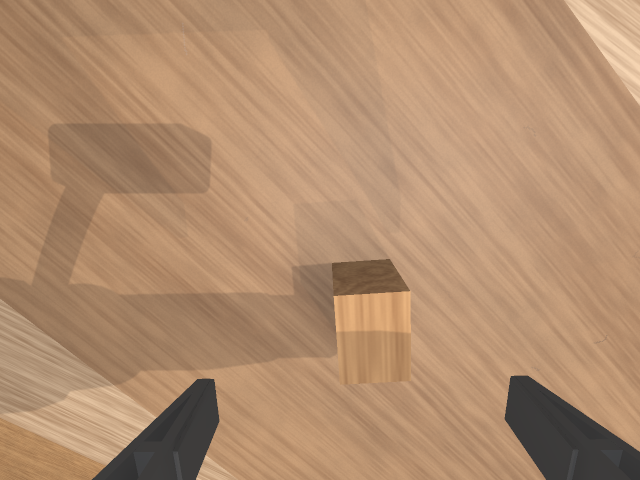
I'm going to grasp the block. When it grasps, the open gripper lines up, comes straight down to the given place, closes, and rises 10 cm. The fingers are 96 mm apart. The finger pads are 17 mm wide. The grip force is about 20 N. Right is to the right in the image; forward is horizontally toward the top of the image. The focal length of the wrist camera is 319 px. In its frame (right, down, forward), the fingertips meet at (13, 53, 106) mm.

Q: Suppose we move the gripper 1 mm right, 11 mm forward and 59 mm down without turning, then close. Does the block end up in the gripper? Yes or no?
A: Yes

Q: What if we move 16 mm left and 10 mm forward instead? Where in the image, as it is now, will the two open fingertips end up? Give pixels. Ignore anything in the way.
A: (166, 373) and (461, 370)

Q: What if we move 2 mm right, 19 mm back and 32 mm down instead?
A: (248, 383) and (465, 381)
